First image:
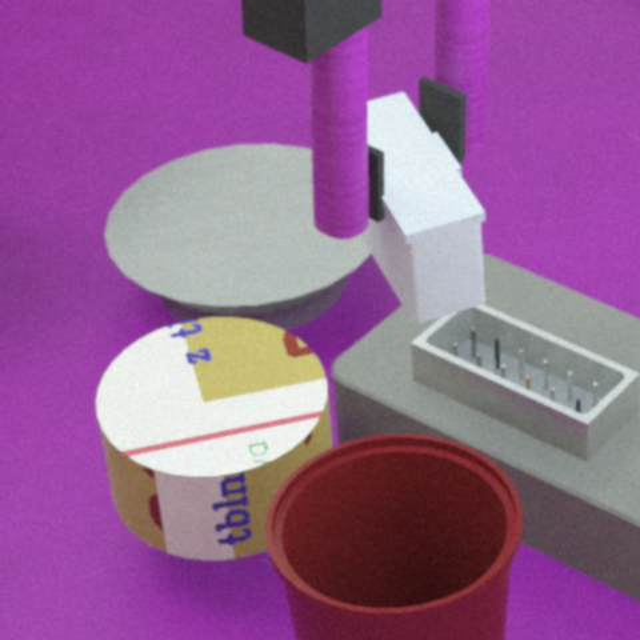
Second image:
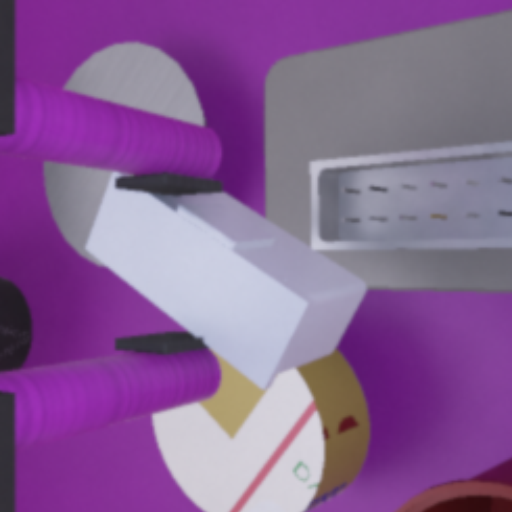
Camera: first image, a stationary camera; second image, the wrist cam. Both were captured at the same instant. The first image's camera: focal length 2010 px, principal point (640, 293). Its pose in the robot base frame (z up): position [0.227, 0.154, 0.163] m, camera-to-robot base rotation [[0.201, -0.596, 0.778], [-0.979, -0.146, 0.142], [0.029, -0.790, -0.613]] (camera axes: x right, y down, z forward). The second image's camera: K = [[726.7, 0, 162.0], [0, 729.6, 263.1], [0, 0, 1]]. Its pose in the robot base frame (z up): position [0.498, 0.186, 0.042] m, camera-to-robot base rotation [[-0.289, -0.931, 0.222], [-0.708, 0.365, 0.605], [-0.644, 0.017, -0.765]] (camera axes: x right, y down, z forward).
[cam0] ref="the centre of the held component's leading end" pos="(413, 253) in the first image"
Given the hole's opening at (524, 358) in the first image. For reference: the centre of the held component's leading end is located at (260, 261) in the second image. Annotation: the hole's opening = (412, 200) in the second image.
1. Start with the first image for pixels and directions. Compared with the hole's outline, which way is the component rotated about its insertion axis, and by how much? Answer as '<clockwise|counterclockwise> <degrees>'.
clockwise 31
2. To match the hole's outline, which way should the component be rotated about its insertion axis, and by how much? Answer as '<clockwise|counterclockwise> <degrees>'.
counterclockwise 31
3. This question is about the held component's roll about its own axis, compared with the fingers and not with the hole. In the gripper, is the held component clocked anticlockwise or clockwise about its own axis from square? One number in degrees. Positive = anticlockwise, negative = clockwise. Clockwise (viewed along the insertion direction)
-31
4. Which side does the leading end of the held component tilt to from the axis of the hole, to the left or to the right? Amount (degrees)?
Right, 2 degrees
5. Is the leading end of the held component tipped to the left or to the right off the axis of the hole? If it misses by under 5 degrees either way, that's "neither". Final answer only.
neither
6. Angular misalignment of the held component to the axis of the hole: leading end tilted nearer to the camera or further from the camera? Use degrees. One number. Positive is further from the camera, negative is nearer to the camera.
3
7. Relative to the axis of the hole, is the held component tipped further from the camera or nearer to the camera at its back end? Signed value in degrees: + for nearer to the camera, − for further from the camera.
3
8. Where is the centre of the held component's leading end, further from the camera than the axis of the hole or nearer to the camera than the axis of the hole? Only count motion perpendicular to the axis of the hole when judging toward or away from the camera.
Further
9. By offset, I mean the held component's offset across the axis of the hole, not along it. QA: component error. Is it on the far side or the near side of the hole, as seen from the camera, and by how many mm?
Far side, 2.4 mm
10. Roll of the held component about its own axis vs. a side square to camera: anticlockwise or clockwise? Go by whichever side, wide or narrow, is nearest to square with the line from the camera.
Anticlockwise
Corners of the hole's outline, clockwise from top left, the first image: (422, 341), (467, 303), (628, 374), (585, 416)
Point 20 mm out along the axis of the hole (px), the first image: (523, 278)
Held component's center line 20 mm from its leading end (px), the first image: (405, 170)
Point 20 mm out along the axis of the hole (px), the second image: (367, 194)
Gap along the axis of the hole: 24.9 mm
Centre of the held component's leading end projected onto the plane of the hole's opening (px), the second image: (326, 259)
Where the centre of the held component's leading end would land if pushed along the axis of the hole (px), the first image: (418, 353)
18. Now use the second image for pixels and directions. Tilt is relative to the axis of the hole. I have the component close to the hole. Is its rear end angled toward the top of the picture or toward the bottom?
Bottom
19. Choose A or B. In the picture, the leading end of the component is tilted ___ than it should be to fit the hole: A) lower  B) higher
B
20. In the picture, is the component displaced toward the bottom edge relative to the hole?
Yes
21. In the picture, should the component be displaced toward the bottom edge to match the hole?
No
